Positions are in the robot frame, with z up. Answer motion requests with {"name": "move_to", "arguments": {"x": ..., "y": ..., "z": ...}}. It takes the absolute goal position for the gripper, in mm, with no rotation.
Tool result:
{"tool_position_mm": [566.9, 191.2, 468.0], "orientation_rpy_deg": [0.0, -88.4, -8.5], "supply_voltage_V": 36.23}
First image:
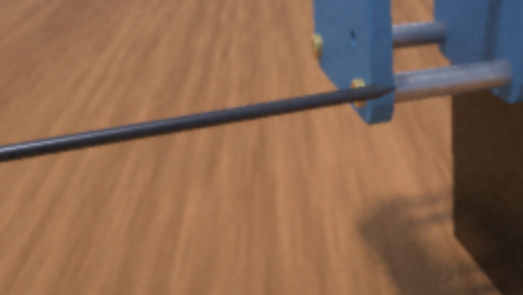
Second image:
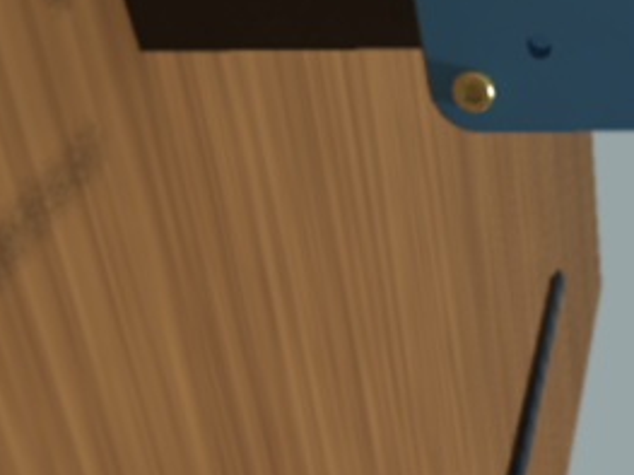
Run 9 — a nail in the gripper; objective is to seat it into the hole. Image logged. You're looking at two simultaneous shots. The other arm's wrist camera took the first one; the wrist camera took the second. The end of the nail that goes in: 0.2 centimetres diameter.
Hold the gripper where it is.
{"name": "move_to", "arguments": {"x": 566.9, "y": 191.2, "z": 468.0}}
